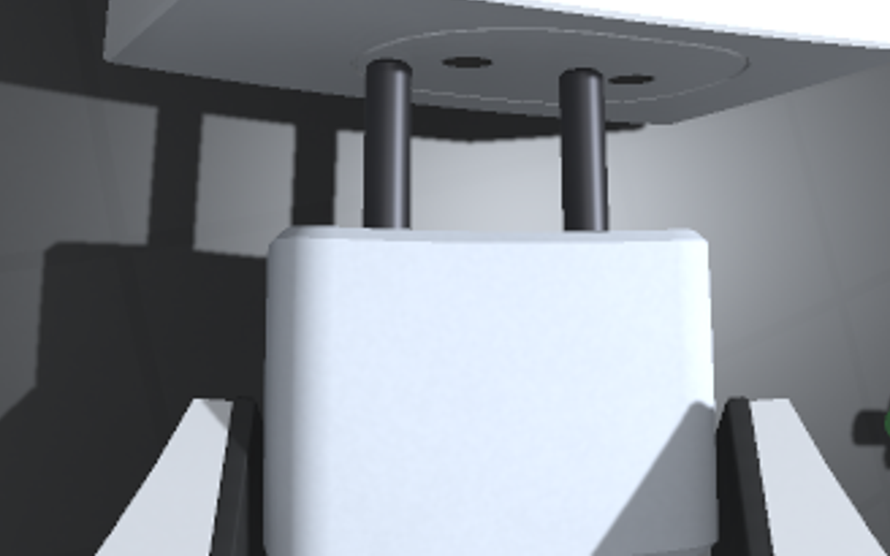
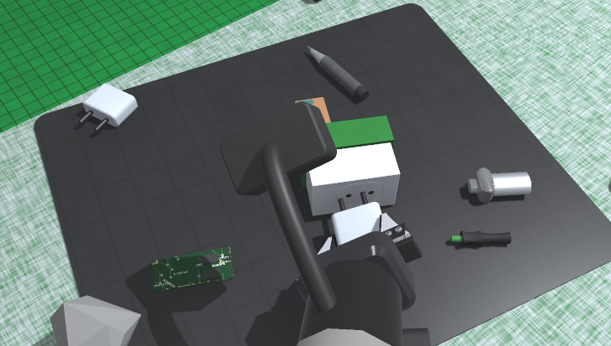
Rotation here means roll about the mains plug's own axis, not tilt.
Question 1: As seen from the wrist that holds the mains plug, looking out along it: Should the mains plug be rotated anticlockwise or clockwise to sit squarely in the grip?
Anticlockwise
